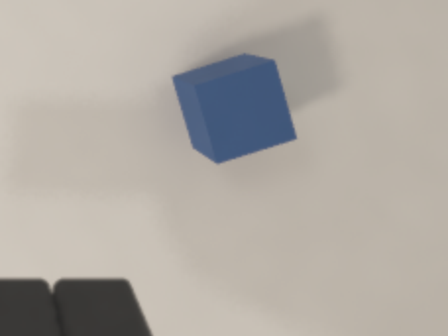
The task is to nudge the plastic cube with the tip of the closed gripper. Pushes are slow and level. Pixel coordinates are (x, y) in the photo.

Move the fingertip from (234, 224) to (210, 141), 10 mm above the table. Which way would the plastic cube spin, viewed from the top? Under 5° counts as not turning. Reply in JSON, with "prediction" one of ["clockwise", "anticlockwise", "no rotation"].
{"prediction": "clockwise"}
